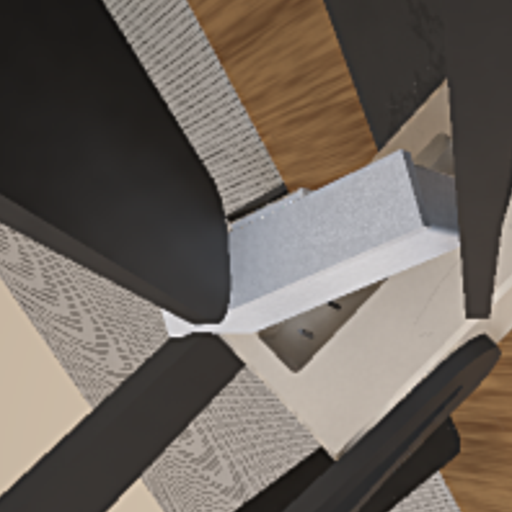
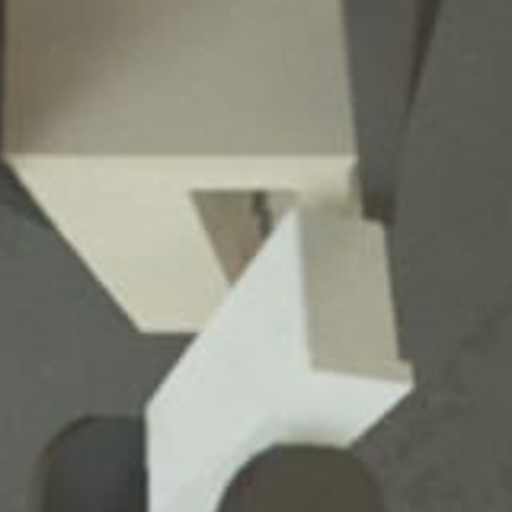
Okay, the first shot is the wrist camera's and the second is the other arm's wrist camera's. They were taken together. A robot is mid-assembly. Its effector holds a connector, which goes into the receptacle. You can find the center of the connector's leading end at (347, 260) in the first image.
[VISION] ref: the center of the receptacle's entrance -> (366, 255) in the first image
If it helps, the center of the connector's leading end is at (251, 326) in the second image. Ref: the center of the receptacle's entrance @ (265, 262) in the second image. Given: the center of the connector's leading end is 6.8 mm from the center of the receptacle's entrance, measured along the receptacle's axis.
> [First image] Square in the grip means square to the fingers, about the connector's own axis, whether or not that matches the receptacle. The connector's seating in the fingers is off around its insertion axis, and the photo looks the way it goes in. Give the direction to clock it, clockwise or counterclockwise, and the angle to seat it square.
clockwise, 16°
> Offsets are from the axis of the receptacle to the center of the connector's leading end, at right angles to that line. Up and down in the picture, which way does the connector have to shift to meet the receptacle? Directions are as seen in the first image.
Up
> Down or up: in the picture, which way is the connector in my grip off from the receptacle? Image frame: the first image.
down
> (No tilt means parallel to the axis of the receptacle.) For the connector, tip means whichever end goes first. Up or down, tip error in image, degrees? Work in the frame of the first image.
Up 6°
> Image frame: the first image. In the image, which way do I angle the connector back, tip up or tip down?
Tip down
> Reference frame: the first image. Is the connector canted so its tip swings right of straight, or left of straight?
Right
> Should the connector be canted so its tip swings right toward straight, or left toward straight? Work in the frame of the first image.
Left
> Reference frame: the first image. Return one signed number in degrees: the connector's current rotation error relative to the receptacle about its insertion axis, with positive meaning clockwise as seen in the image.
29
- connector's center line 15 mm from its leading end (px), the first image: (279, 251)
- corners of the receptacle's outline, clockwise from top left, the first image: (442, 129), (486, 174), (295, 376), (253, 331)
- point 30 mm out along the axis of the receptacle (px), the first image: (284, 199)
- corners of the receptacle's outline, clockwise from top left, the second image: (185, 188), (299, 188), (322, 314), (241, 314)
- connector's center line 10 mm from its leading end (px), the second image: (257, 420)
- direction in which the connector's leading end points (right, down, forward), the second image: [-0.10, -0.93, 0.35]
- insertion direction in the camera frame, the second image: [0.00, -1.00, 0.10]
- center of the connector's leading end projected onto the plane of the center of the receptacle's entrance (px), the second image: (251, 256)
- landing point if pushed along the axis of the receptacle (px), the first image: (363, 270)
